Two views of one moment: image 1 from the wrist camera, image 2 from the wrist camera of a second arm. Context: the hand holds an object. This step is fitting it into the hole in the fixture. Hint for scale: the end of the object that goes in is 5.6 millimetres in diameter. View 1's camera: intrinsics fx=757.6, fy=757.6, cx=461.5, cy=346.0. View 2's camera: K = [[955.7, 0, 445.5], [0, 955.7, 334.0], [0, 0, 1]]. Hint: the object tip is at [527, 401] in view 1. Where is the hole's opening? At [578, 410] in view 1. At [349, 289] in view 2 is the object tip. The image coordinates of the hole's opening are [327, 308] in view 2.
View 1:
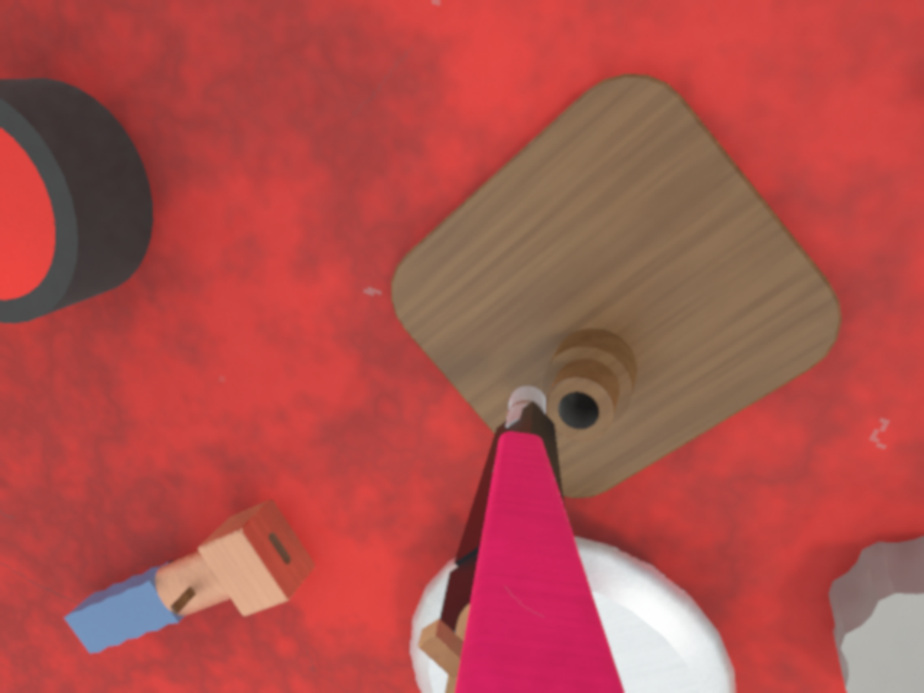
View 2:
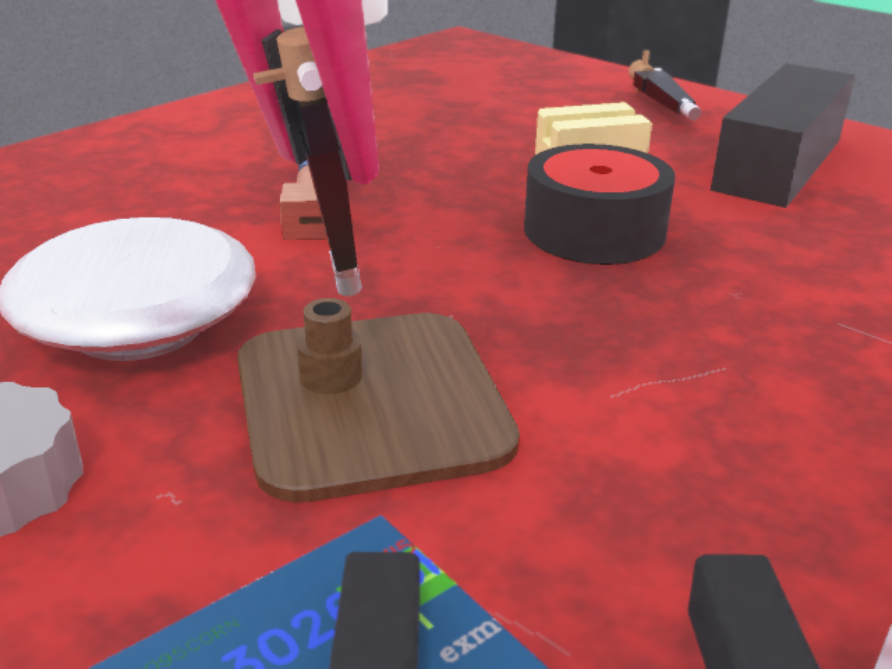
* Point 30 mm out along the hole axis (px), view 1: [539, 515]
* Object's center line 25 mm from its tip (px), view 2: [331, 195]
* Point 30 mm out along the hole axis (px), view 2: [320, 184]
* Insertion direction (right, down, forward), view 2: [-0.02, 0.85, 0.52]
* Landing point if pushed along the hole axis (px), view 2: [350, 295]
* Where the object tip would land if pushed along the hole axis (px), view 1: [530, 397]
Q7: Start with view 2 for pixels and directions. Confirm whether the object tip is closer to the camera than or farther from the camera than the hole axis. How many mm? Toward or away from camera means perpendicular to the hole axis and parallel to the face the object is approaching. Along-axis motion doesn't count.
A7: 6 mm farther
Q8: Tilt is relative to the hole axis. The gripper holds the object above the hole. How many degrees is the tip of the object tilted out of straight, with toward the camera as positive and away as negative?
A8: -7°
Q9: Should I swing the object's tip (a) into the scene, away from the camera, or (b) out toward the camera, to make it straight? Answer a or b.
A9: b
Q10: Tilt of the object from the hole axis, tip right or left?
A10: Right
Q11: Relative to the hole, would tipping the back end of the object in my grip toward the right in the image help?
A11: Yes
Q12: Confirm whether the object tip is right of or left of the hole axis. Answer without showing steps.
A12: Right
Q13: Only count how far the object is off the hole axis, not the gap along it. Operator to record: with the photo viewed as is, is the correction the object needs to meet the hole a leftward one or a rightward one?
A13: Leftward
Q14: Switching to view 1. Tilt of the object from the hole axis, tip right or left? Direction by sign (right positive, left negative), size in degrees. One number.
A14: -10
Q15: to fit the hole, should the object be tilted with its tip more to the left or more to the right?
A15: right
